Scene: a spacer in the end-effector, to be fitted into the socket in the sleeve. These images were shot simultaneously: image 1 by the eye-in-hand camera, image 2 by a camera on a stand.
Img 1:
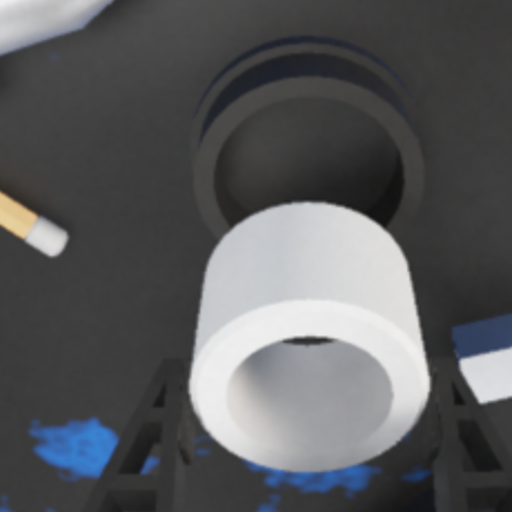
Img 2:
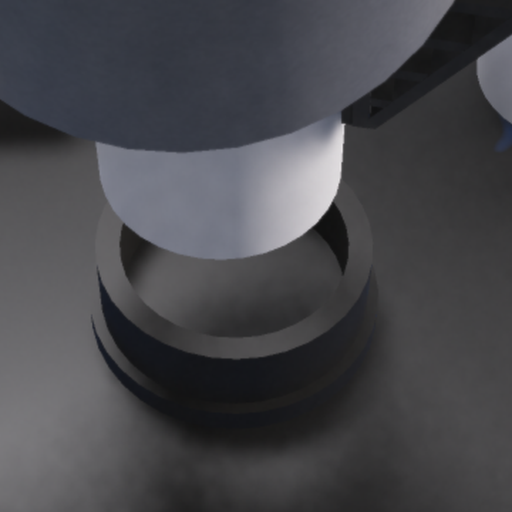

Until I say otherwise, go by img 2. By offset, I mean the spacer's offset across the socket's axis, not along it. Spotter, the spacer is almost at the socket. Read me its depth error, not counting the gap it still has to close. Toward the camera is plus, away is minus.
+6.1 mm

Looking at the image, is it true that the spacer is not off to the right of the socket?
Yes

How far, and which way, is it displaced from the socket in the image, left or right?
2.2 mm left

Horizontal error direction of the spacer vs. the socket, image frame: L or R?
L
